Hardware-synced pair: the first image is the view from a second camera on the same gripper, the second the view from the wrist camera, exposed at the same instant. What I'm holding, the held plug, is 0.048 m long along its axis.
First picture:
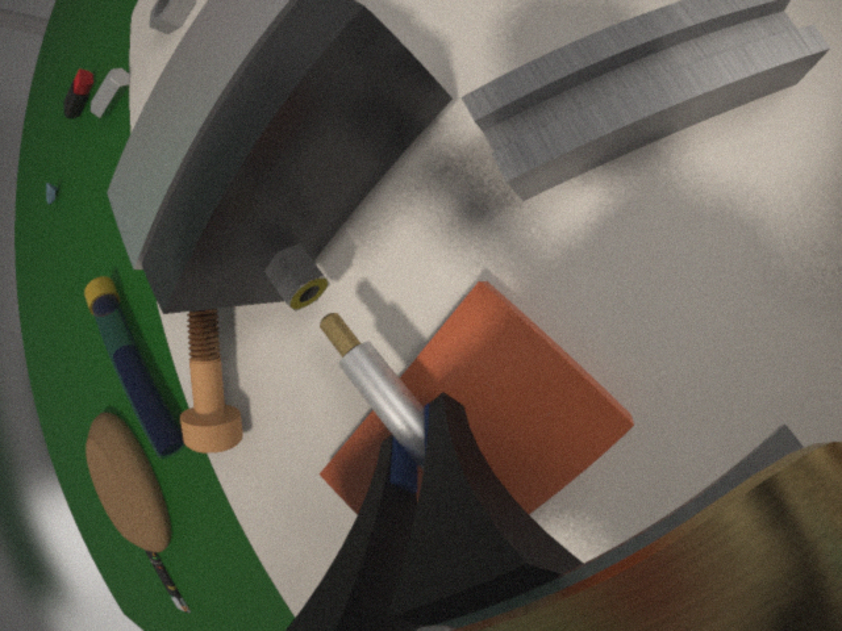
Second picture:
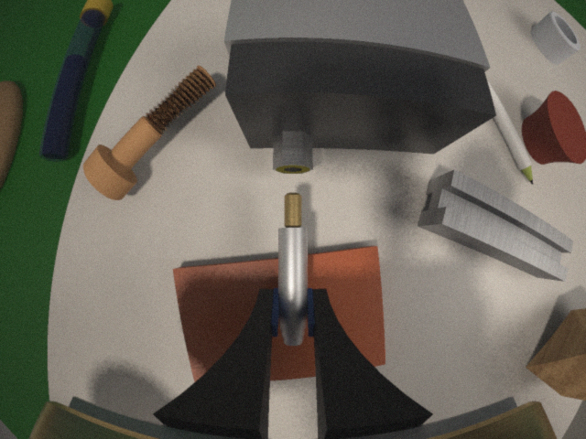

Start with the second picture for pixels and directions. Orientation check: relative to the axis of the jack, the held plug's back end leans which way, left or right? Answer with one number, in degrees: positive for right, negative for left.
0

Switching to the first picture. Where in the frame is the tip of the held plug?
(327, 318)

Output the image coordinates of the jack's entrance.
(309, 293)

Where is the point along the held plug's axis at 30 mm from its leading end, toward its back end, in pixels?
(406, 419)

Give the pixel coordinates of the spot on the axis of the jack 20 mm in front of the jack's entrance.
(357, 357)

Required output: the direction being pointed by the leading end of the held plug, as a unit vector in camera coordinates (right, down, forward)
[-0.63, -0.75, 0.21]

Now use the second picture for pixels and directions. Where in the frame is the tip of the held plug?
(292, 193)

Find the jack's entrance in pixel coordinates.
(292, 169)

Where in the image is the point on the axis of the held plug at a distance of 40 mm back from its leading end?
(293, 318)

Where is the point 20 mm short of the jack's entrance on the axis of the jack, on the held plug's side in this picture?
(292, 232)

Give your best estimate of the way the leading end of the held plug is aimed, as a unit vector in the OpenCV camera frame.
[0.00, -1.00, 0.07]

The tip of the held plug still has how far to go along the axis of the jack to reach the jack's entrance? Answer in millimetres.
8 mm

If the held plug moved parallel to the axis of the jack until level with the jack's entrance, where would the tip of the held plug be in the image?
(292, 169)

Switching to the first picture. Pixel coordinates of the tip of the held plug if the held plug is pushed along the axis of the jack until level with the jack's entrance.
(309, 294)

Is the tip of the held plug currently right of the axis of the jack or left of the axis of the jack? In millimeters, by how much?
0 mm

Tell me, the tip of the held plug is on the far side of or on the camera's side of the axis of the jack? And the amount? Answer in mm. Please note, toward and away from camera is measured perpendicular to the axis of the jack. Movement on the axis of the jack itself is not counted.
0 mm
